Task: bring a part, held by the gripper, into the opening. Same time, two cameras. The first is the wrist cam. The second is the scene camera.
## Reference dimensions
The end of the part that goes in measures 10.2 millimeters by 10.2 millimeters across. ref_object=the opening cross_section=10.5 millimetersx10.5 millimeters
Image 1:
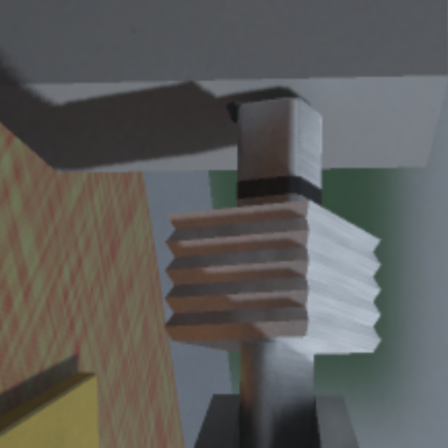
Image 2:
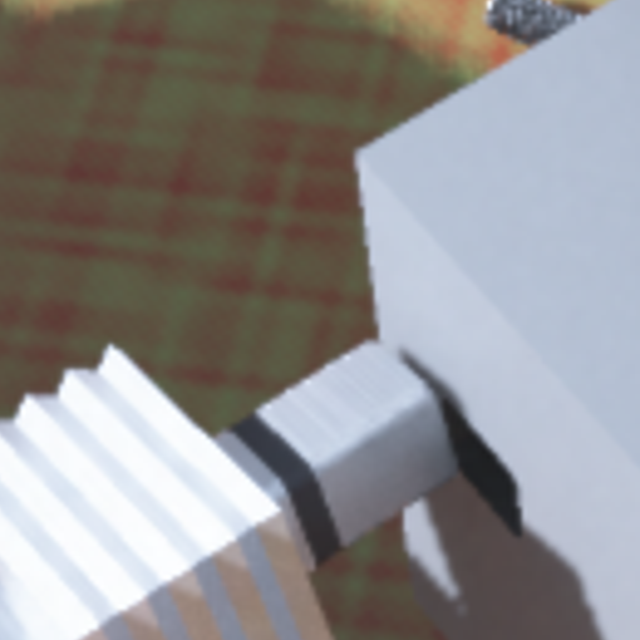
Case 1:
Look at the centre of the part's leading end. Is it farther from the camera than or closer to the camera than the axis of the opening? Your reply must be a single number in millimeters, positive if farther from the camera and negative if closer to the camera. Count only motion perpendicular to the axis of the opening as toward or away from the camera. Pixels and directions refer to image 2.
0.1

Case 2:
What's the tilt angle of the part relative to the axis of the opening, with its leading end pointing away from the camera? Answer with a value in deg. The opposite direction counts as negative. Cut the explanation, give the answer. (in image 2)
-0.1

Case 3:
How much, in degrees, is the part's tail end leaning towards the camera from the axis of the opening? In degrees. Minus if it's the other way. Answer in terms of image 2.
-0.1

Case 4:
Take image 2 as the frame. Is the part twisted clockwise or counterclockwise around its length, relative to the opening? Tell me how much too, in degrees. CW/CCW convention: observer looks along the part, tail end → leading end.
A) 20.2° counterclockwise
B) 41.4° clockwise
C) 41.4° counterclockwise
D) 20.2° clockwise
A

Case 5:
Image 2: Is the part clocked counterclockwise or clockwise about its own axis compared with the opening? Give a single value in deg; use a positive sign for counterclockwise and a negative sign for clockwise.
20.2

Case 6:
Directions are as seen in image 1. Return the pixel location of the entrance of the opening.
(262, 112)

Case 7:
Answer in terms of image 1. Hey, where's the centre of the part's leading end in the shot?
(280, 110)

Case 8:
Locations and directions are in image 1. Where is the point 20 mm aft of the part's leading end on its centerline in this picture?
(279, 243)

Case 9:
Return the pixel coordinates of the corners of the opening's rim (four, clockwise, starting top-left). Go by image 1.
(224, 102), (293, 100), (298, 122), (233, 124)

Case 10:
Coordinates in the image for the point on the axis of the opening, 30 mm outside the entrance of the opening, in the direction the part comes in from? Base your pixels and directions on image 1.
(260, 305)

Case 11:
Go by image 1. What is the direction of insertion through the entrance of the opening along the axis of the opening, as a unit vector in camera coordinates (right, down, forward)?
[0.00, -0.99, 0.11]

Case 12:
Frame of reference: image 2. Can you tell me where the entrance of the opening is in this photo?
(482, 468)

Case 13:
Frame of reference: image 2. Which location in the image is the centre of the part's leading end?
(416, 405)

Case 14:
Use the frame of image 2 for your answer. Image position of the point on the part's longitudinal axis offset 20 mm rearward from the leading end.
(208, 538)

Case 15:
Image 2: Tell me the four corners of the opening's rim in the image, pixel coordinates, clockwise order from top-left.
(441, 390), (518, 479), (523, 545), (448, 458)

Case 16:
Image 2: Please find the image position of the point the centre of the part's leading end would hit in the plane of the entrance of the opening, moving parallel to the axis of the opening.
(434, 393)

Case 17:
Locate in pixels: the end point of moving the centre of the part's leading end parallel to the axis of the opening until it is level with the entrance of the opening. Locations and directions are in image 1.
(280, 98)

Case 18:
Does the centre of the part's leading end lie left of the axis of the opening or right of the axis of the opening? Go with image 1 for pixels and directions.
right

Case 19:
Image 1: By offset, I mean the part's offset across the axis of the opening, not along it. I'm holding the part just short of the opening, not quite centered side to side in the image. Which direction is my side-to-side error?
Rightward.
